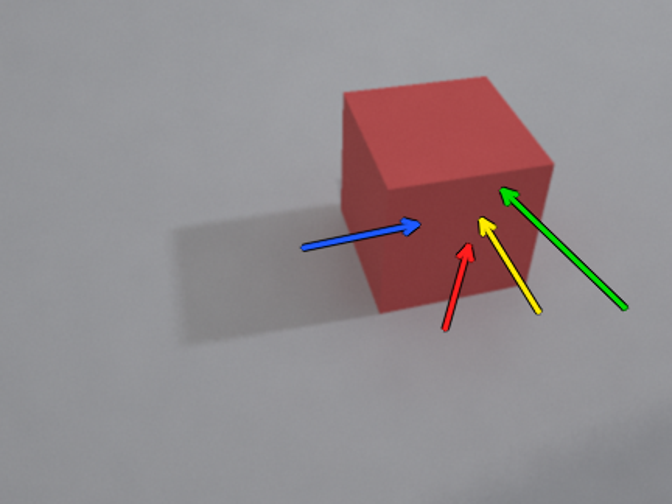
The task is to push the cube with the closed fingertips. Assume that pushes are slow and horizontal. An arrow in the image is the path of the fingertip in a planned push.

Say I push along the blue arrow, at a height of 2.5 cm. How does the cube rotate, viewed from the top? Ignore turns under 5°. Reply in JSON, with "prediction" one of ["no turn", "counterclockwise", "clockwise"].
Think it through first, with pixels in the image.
The push goes from (303, 247) to (416, 224).
In the image, it goes mostly right.
The center of mass is at (435, 189). Projected to the push's height, it's at (437, 169).
The push's line passes below the center of mass.
Pushing right, below the center of mass, turns it counterclockwise.
Answer: {"prediction": "counterclockwise"}
